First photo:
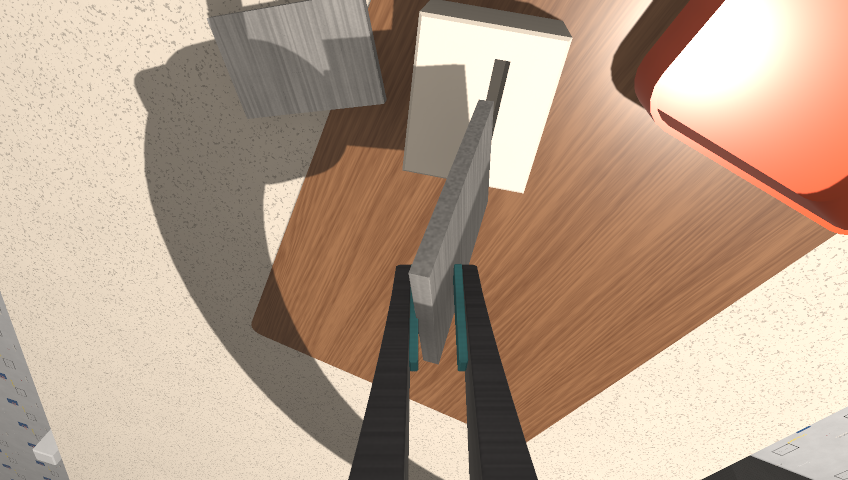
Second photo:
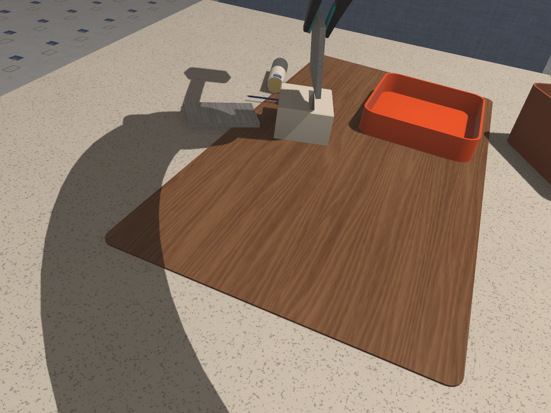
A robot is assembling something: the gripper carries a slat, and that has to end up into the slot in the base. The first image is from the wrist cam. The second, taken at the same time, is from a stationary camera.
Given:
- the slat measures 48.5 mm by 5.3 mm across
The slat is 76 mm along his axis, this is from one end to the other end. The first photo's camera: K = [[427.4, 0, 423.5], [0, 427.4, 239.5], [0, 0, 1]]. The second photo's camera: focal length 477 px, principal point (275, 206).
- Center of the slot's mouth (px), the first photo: (488, 121)
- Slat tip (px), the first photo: (483, 155)
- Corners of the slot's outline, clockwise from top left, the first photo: (495, 58), (510, 61), (483, 174), (470, 172)
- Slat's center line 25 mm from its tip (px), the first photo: (468, 200)
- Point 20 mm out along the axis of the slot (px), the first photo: (487, 141)
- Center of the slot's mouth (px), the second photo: (311, 99)
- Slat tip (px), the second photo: (315, 84)
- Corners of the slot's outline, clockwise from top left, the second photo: (308, 90), (314, 90), (314, 110), (308, 109)
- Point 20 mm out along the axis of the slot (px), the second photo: (314, 81)
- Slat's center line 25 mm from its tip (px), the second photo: (316, 62)
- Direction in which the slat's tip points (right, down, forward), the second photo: [0.01, 0.63, 0.78]
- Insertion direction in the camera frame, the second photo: [-0.13, 0.80, 0.59]
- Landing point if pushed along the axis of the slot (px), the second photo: (311, 102)
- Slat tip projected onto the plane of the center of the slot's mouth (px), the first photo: (485, 135)

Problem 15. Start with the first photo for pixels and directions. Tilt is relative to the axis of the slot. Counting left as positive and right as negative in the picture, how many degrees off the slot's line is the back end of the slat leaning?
9°

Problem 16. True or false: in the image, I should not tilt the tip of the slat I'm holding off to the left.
False

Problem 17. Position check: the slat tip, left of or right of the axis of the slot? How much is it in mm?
0.7 mm left

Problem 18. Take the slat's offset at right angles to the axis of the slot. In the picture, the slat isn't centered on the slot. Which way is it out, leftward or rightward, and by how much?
Leftward, 0.7 mm

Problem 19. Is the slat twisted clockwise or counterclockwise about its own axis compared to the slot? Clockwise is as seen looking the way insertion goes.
Counterclockwise

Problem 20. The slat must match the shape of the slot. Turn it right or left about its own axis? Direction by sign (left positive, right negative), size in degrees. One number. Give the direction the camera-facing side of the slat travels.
-8

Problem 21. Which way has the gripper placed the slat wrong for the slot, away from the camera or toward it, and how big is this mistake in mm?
Away from the camera, 6.1 mm.

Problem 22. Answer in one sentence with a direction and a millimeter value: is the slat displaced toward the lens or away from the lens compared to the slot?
It is displaced 6.1 mm away from the lens.

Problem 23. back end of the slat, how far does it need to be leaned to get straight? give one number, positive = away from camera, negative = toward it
-14°

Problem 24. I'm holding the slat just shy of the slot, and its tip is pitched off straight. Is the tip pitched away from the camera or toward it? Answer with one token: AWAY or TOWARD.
TOWARD

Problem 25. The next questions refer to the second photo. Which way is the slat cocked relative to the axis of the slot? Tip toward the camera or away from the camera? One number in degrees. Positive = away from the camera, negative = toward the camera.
15
